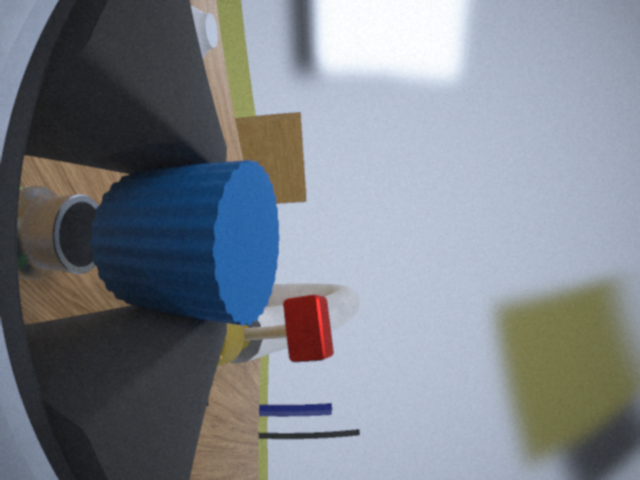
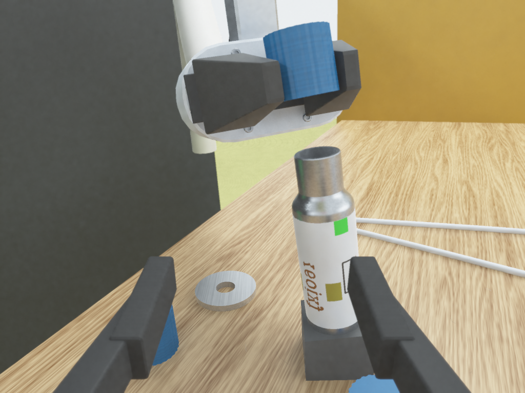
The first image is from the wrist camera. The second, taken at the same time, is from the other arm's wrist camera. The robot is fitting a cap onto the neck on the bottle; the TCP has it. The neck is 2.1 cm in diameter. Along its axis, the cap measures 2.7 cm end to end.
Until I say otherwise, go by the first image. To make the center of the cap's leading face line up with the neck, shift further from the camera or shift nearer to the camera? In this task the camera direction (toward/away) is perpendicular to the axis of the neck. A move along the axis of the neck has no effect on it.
further

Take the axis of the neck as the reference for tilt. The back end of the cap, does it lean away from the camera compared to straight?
No

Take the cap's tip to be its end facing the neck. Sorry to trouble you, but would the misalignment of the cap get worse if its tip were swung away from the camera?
Yes

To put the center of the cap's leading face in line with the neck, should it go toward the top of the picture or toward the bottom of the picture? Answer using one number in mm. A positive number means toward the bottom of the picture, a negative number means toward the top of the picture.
-0.5

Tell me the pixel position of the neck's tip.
(82, 234)

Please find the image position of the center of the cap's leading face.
(142, 238)

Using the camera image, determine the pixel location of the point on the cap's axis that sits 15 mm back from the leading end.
(197, 241)

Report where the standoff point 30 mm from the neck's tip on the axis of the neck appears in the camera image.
(171, 237)

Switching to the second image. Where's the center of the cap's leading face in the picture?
(306, 96)

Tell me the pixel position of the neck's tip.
(317, 152)

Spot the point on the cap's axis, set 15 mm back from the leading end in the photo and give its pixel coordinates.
(300, 60)

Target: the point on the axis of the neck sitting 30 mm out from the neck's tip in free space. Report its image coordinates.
(309, 83)

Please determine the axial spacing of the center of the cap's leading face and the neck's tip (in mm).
24.5

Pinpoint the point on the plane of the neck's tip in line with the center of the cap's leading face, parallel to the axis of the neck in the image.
(312, 151)

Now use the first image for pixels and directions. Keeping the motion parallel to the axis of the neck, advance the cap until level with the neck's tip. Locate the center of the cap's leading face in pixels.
(73, 236)

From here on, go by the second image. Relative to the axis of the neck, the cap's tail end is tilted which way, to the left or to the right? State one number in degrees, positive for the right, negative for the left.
-3

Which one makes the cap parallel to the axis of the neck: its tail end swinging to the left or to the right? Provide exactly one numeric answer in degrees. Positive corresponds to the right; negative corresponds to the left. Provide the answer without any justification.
+3
